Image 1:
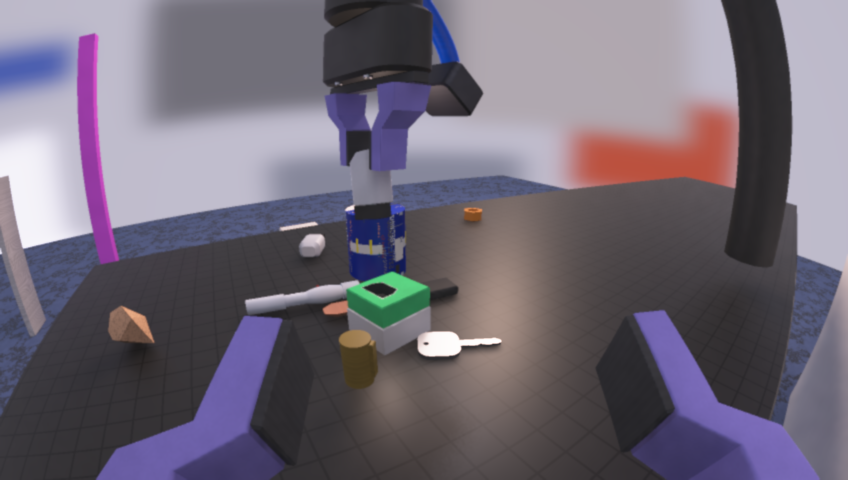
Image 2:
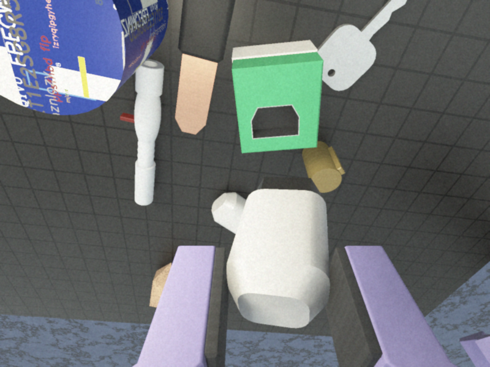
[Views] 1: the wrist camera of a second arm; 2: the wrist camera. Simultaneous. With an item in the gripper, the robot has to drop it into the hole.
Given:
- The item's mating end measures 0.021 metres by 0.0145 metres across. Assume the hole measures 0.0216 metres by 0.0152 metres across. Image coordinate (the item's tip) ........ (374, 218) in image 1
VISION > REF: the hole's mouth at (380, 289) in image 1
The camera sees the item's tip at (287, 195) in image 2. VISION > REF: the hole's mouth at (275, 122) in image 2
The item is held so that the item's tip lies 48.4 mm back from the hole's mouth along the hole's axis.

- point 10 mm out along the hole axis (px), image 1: (380, 275)
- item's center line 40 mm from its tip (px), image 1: (368, 152)
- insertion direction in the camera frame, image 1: [0.00, 0.95, 0.32]
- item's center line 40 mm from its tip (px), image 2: (273, 307)
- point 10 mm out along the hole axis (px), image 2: (277, 132)
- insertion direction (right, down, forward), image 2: [0.00, -0.62, 0.78]
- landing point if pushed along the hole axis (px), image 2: (275, 126)
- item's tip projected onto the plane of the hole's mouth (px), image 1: (378, 290)
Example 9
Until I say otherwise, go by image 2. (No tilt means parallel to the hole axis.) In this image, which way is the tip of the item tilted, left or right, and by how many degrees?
Right, 11 degrees
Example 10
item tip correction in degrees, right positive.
-11
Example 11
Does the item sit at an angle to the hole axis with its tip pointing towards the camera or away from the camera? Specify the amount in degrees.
away, 5 deg
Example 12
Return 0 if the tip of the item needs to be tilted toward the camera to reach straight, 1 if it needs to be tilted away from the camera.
0
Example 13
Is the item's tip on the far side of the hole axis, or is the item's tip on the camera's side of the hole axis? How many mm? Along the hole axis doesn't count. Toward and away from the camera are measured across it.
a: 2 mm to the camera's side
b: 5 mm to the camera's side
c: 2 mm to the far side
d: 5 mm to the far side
c
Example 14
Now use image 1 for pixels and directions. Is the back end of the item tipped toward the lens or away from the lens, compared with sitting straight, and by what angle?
Away from the lens, 11°
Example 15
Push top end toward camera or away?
toward
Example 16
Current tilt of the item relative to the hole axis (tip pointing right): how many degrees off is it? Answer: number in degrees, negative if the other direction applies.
4
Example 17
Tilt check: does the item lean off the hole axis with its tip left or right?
right
